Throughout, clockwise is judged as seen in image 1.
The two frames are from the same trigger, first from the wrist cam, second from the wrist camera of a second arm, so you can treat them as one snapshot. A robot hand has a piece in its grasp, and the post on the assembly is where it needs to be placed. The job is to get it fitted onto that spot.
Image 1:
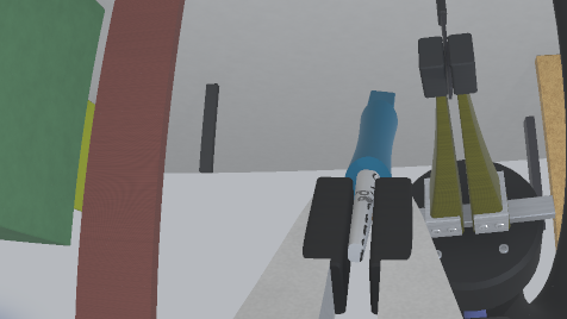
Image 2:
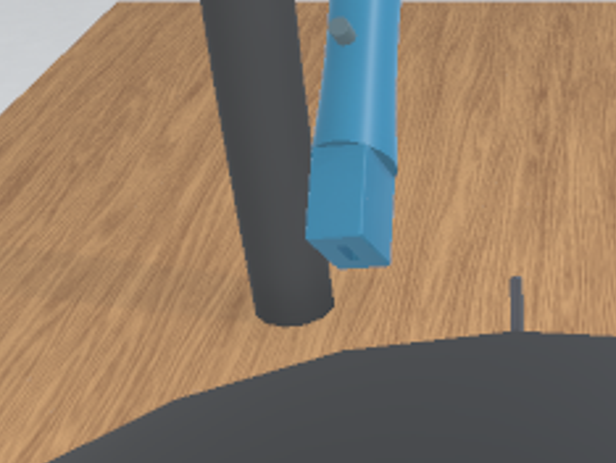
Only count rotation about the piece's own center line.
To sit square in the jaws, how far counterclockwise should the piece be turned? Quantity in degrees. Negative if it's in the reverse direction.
6

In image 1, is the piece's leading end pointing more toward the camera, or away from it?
away
